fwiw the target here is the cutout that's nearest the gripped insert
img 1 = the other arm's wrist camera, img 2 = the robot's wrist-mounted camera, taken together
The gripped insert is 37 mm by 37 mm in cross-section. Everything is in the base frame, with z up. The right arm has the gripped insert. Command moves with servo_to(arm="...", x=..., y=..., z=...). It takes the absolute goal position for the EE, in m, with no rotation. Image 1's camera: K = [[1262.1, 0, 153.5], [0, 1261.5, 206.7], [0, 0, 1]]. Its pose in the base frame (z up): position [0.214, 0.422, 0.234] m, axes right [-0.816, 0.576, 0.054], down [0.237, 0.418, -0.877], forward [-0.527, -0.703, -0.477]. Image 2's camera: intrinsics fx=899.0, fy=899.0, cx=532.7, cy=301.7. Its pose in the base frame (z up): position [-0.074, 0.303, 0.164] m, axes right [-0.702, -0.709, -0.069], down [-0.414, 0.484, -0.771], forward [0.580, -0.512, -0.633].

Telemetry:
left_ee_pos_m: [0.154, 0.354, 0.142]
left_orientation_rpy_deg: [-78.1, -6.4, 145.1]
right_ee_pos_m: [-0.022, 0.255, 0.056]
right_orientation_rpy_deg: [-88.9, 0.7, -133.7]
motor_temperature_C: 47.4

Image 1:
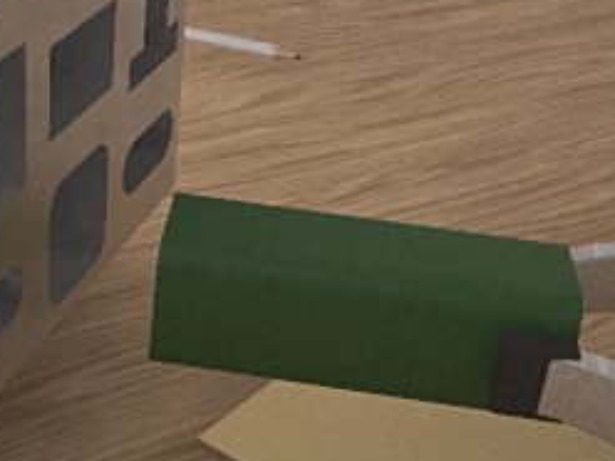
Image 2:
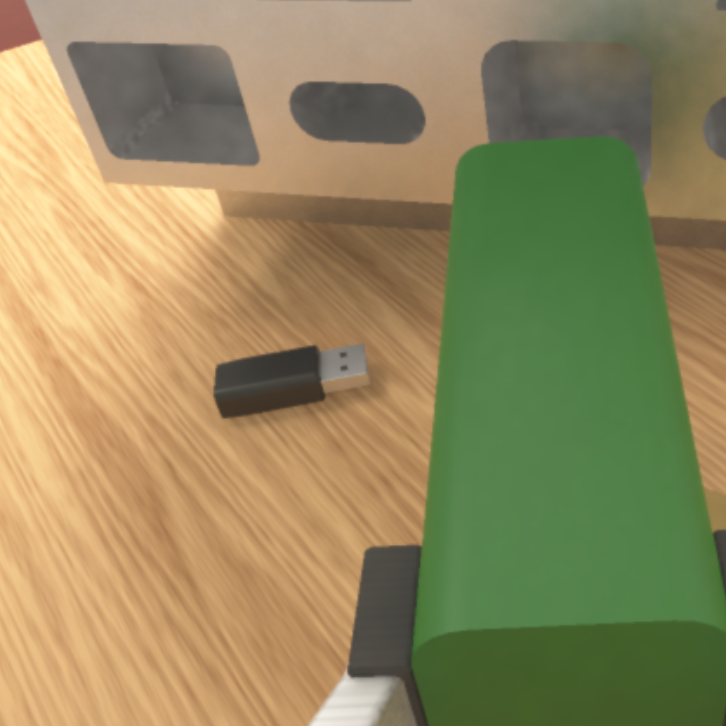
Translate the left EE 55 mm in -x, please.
servo_to(arm="left", x=0.099, y=0.354, z=0.142)
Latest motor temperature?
47.4 C
